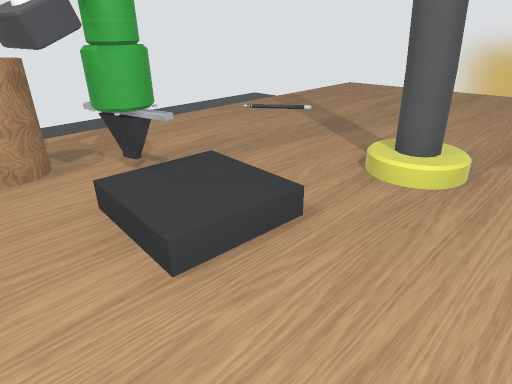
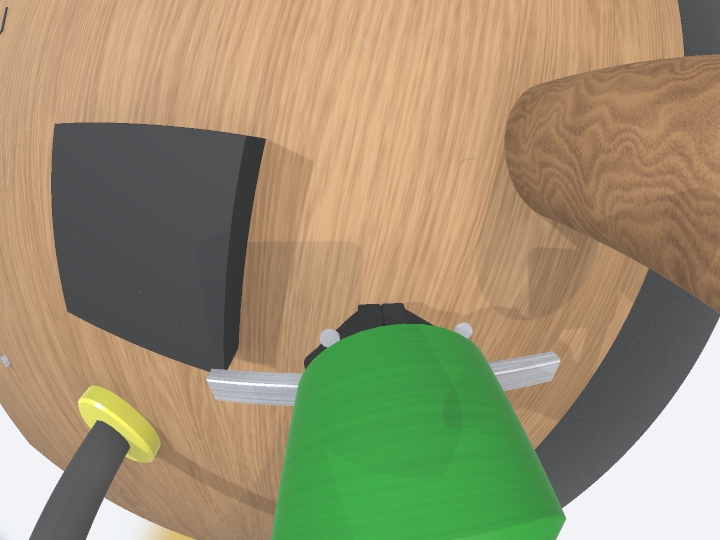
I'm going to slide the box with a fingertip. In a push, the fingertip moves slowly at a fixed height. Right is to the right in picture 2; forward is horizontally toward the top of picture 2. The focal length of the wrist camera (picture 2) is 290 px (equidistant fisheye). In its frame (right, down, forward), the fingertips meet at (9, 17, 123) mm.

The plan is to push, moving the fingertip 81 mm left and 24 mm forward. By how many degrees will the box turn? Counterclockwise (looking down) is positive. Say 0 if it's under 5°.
0

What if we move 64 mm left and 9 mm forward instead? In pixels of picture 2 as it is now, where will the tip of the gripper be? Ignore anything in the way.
(234, 292)

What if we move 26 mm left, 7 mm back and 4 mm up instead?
(320, 328)
